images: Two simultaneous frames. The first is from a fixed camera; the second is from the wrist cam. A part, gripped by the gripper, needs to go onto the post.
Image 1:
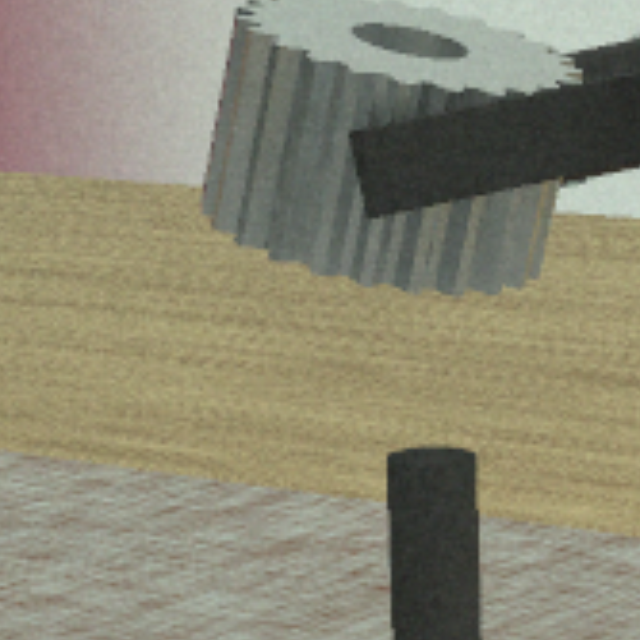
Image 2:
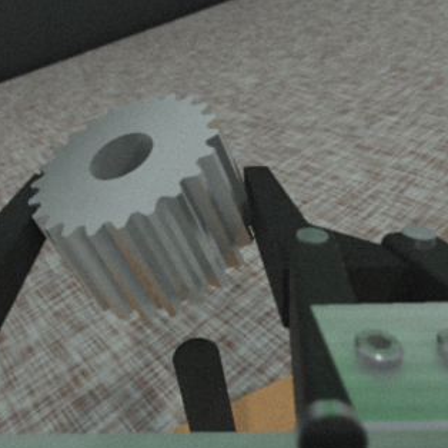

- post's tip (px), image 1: (431, 456)
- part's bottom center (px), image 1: (371, 235)
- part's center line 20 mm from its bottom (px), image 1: (404, 67)
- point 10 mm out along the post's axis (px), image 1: (428, 371)
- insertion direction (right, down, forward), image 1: [0.03, 0.99, 0.11]
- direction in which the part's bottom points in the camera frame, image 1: [-0.18, 0.95, 0.25]
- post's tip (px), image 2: (196, 356)
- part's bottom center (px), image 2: (165, 236)
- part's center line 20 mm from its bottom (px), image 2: (127, 167)
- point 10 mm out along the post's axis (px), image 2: (187, 320)
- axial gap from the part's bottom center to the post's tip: 26.5 mm
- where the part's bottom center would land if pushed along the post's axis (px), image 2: (188, 333)
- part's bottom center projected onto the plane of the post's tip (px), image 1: (378, 464)
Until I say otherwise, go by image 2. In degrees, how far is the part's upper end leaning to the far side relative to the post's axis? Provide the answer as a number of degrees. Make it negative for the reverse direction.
-8
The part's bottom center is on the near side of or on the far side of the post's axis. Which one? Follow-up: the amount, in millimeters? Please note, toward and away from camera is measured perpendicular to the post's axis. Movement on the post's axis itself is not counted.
far side, 6.9 mm
